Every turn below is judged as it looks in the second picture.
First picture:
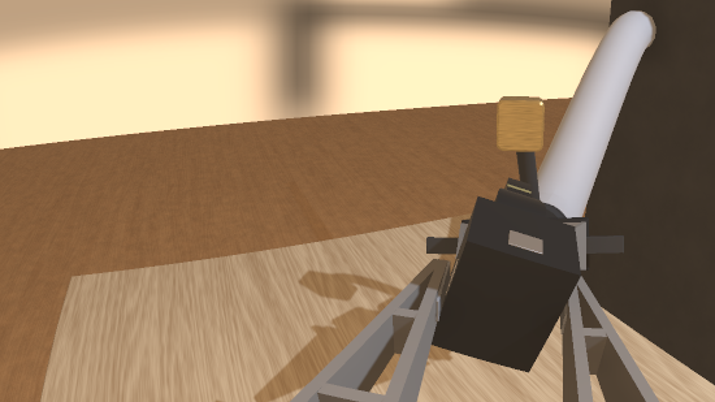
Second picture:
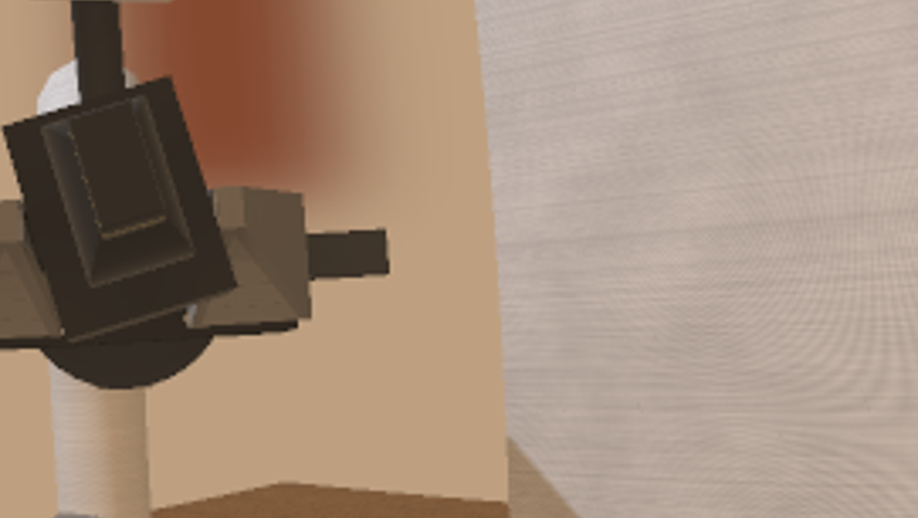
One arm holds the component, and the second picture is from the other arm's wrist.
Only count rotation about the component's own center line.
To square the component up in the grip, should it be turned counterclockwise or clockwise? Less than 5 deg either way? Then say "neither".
Clockwise

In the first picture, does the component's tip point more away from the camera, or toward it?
Away

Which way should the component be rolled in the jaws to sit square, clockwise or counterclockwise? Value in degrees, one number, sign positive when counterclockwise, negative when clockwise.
-14

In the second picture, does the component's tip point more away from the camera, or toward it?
Toward
